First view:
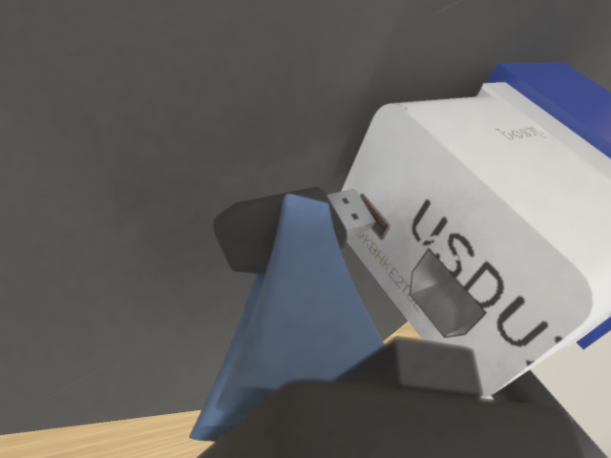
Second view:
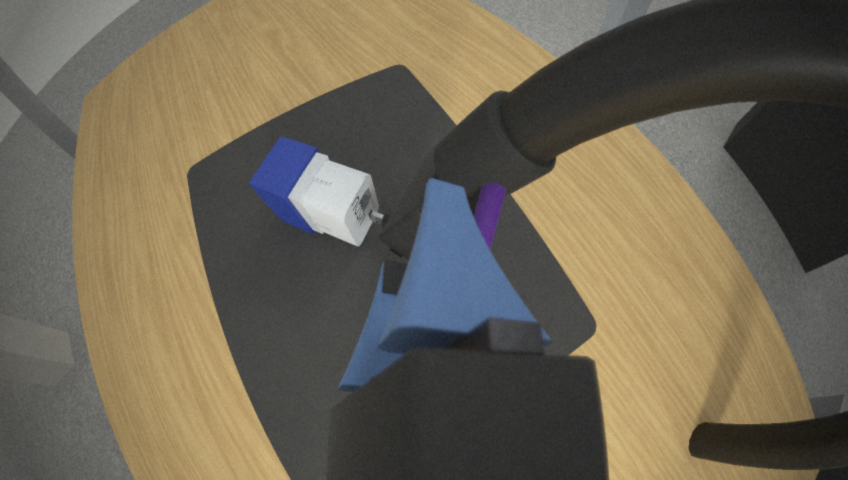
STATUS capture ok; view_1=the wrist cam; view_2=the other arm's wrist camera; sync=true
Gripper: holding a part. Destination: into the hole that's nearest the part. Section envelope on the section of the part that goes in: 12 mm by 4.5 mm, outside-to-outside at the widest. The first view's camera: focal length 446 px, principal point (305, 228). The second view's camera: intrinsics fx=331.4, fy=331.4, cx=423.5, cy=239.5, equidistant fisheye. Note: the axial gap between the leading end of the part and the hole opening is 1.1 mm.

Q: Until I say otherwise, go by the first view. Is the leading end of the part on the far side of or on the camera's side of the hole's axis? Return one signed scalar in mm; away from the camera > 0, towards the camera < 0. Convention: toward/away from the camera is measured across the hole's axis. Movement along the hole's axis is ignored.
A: 2.1
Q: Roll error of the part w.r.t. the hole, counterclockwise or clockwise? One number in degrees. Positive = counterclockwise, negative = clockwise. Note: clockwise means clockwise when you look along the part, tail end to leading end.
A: -11
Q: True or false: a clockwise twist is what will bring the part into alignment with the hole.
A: False
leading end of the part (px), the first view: (362, 209)
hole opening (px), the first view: (371, 216)
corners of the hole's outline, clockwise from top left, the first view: (362, 195), (388, 225), (381, 237), (356, 207)
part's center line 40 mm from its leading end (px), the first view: (234, 241)
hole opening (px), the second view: (370, 214)
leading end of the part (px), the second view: (372, 216)
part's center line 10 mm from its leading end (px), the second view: (382, 220)
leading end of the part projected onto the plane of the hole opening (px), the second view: (371, 216)
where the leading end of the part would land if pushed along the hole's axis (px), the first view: (364, 208)
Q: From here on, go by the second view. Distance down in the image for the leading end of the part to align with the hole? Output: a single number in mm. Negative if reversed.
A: -1.1
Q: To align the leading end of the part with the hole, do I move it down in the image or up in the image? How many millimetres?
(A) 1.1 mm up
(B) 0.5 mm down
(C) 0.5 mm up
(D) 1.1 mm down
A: A
